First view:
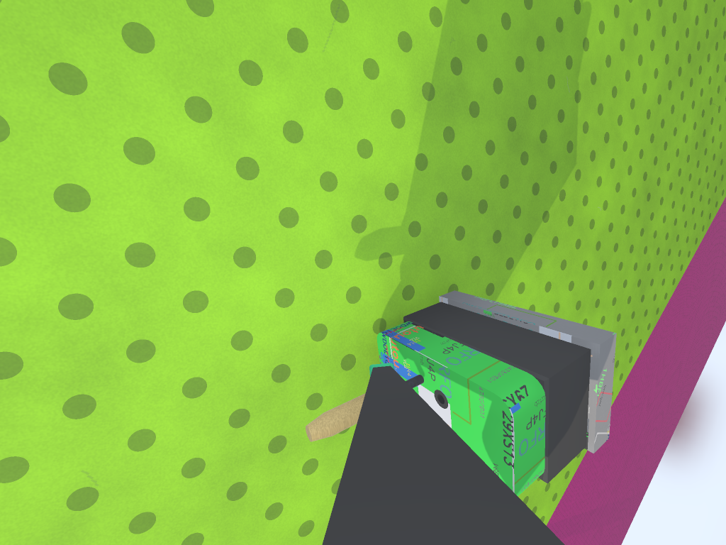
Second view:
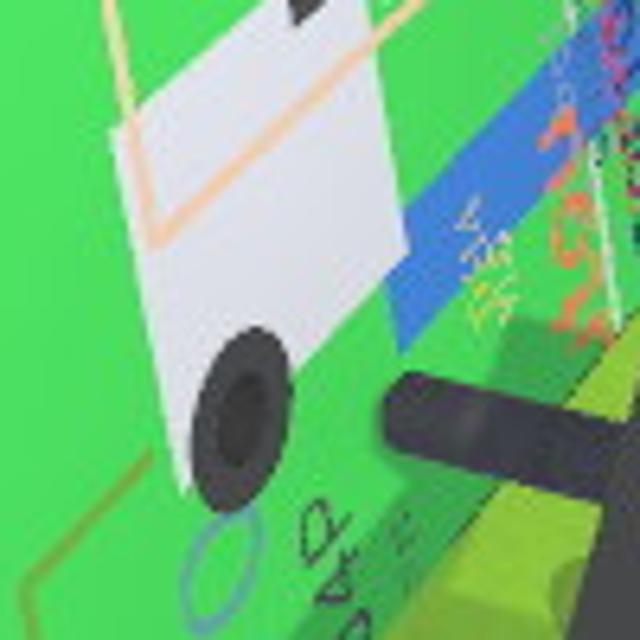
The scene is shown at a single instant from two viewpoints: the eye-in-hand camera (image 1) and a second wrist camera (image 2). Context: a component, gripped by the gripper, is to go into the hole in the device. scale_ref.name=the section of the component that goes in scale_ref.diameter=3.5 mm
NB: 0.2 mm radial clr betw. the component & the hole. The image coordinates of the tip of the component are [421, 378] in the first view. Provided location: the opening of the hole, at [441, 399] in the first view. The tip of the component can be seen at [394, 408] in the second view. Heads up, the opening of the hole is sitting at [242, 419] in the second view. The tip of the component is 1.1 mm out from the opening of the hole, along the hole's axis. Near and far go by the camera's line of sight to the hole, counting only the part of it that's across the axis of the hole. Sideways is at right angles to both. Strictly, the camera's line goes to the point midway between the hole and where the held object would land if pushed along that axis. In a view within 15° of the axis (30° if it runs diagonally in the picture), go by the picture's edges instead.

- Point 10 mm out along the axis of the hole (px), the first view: [421, 410]
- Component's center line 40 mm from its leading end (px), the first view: [332, 421]
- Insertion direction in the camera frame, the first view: [0.84, -0.24, 0.48]
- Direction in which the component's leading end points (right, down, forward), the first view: [0.84, -0.20, 0.50]
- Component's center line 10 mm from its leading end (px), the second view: [595, 459]
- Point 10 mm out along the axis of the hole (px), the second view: [451, 462]
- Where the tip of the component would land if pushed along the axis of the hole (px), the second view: [372, 404]
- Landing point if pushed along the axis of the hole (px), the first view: [424, 377]

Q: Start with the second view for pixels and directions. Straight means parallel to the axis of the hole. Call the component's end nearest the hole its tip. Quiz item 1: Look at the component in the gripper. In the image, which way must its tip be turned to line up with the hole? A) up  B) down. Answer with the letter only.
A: B

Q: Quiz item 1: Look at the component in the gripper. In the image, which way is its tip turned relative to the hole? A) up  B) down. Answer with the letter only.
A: A

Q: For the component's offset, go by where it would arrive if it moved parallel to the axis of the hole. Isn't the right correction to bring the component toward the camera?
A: Yes

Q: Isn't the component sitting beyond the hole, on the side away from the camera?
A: Yes

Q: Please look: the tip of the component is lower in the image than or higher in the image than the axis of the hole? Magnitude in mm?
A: Higher, 2 mm

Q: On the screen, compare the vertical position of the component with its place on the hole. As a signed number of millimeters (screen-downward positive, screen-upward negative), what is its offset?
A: -2 mm

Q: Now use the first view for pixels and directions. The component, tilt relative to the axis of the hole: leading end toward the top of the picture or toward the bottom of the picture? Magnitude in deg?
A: Down, 1°

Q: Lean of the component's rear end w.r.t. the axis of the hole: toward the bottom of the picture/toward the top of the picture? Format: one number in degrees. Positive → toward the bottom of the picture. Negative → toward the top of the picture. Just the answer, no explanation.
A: -1
